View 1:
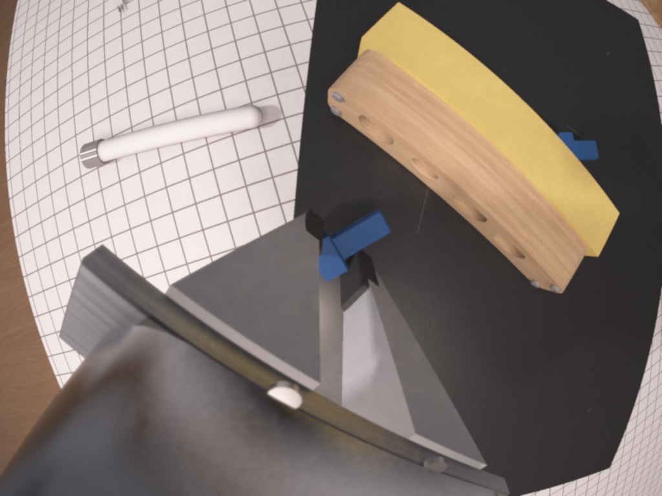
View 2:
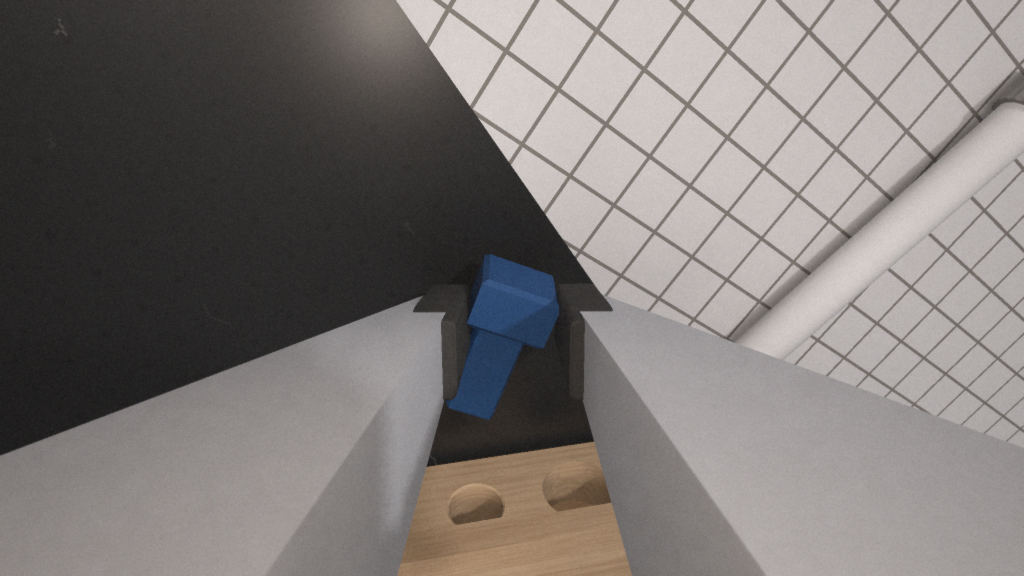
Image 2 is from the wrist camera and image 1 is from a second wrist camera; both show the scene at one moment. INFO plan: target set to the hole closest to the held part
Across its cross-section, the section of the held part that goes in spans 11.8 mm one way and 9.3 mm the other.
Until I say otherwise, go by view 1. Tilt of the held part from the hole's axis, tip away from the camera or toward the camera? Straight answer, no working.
Away

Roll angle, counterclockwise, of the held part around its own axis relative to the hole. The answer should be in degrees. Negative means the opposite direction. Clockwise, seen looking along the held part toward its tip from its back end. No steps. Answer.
-12

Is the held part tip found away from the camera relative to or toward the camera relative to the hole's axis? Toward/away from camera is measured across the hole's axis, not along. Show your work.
View 1: tip at (384, 220), hole at (424, 169)
View 2: tip at (468, 407), hole at (475, 505)
Let g be the gap along the axis, d the offset away from view 1's camera, and s the offset to the right in view 1
s ≈ -0.2 mm
In view 1 it looks 27.7 mm out along the axis: 0.95 g + 0.33 d = 27.7
In view 2 it looks 21.2 mm out along the axis: 0.66 g + 0.73 d - 0.17 s = 21.2
Solving: g = 27.8 mm, d = 3.8 mm
Answer: Away

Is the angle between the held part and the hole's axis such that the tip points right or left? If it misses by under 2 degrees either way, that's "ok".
Right
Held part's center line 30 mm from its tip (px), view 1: (324, 255)
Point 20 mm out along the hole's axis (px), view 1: (397, 204)
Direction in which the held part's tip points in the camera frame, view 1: [0.86, -0.51, 0.00]
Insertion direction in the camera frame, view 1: [0.62, -0.79, -0.02]
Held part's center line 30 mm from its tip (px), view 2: (514, 296)
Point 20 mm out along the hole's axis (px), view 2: (472, 444)
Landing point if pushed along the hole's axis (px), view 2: (473, 495)
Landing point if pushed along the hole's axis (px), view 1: (422, 170)
